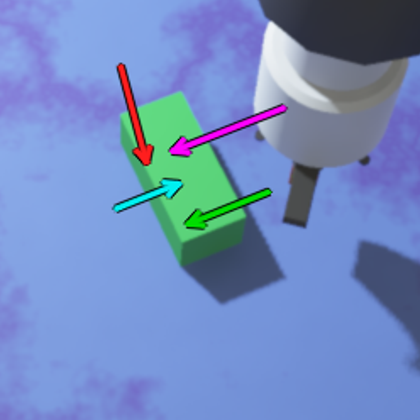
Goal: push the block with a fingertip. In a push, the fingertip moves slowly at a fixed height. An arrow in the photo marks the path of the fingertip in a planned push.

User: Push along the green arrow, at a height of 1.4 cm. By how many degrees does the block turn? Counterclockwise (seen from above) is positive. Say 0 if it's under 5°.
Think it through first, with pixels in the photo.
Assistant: The push goes from [268, 191] to [188, 224].
In the photo, it goes mostly left.
The center of mass is at [180, 178].
The push's line passes below the center of mass.
Pushing left, below the center of mass, turns it clockwise.
Answer: -39
